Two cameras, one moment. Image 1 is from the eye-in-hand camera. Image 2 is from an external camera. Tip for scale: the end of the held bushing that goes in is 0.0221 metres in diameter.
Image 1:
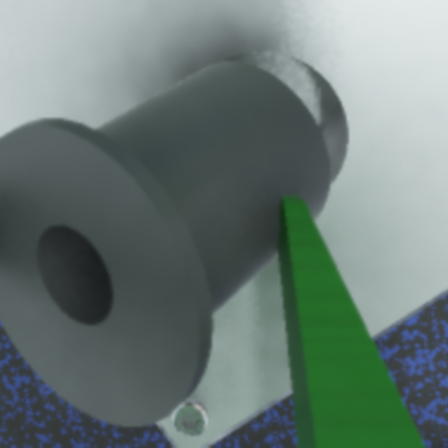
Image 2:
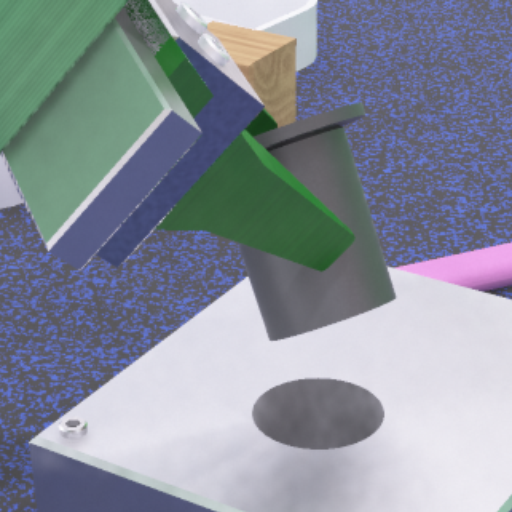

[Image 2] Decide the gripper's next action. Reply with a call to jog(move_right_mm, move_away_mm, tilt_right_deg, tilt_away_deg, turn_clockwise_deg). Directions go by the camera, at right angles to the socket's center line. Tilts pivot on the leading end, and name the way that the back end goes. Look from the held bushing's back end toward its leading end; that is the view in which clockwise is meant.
jog(-2.1, -2.4, 19, -25, 0)
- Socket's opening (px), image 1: [265, 132]
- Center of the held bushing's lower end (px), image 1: [248, 149]
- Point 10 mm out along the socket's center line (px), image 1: [262, 155]
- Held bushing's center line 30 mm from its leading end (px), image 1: [80, 270]
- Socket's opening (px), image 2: [318, 412]
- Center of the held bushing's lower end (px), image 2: [332, 318]
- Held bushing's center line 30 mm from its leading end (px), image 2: [275, 140]
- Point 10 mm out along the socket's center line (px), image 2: [318, 361]
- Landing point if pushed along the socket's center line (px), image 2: [330, 405]
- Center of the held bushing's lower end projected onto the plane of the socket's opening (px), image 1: [255, 111]
